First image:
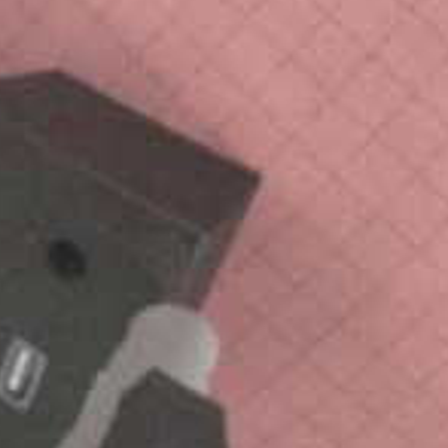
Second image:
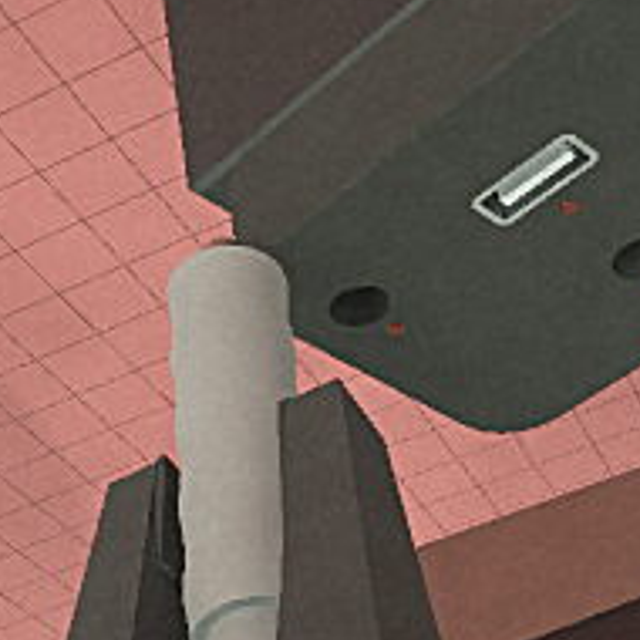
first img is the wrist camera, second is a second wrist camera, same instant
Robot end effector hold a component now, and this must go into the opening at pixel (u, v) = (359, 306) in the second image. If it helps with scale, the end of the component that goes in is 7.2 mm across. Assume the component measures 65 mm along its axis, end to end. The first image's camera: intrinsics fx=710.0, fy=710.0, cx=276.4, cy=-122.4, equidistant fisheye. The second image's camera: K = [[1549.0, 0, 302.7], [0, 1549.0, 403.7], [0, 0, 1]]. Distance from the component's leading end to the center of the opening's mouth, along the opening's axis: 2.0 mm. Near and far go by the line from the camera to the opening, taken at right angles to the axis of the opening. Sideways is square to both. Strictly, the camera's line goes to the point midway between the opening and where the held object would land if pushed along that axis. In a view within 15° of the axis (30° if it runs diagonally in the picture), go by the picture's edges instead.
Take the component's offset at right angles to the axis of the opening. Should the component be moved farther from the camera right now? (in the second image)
Yes
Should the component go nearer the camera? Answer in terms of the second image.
No
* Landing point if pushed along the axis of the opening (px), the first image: (186, 318)
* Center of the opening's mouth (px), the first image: (65, 261)
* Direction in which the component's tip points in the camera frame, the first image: [0.09, 0.07, 0.99]
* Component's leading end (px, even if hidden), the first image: (182, 323)
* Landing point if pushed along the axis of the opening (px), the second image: (222, 243)
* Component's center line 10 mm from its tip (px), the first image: (166, 358)
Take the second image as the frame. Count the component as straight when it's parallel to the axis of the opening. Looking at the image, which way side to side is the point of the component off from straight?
Right
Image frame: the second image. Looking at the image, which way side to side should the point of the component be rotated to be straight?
Left
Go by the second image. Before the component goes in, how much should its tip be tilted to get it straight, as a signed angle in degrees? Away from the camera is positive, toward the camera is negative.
-8°
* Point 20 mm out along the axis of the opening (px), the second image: (389, 445)
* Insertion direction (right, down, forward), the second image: [-0.14, -0.80, 0.58]
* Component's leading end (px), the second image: (224, 256)
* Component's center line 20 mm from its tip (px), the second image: (236, 387)
